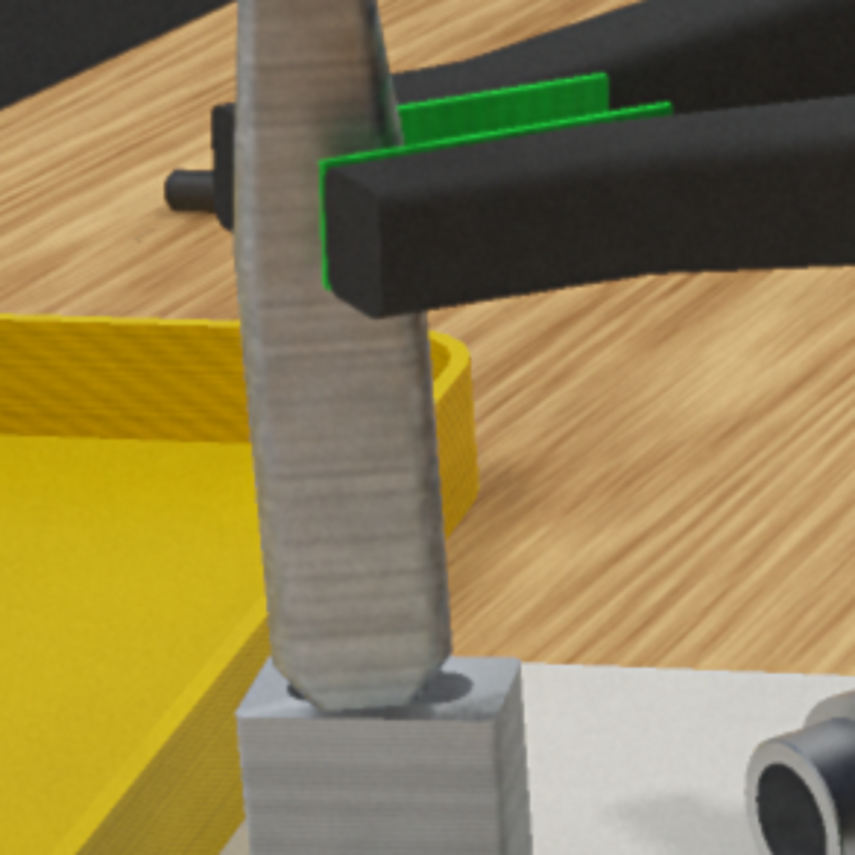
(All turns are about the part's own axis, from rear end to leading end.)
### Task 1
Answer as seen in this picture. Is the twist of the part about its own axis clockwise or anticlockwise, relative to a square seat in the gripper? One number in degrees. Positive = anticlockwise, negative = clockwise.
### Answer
-28.5
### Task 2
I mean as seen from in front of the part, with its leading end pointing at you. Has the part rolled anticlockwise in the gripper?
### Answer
Yes
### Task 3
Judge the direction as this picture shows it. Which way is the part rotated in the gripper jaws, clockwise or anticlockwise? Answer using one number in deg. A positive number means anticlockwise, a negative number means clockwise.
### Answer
-28.5
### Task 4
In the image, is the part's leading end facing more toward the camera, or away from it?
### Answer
Away
